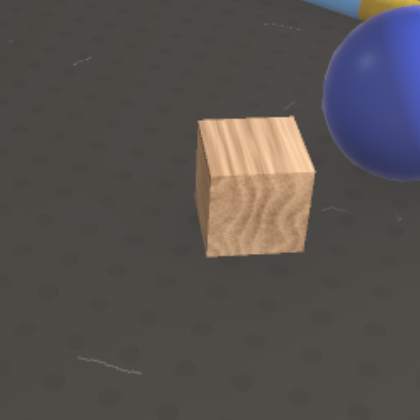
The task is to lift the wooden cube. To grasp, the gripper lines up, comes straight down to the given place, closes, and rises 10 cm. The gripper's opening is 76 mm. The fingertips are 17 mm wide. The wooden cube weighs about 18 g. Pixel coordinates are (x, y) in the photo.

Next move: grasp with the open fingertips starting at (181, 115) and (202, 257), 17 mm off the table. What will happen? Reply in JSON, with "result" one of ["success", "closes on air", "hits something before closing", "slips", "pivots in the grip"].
{"result": "success"}
